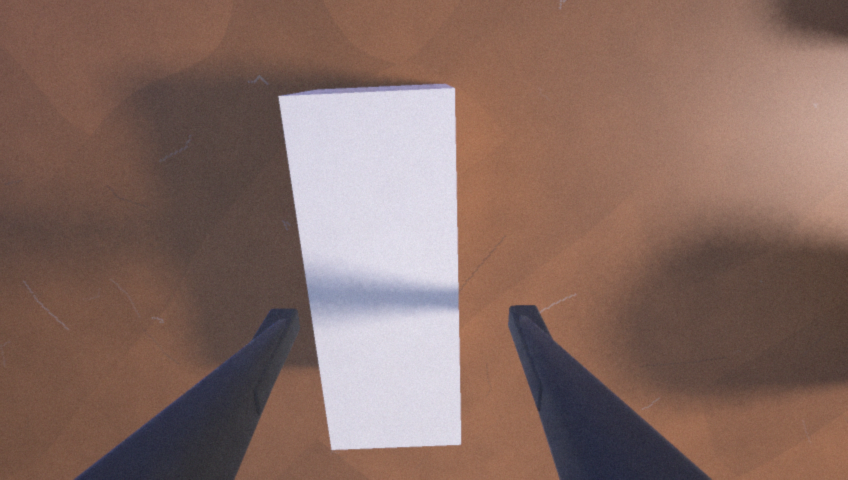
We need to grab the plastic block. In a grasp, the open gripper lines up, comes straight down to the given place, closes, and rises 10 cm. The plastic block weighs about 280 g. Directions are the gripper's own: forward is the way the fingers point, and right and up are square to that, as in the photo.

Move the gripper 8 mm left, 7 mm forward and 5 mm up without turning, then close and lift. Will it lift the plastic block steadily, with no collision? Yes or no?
No
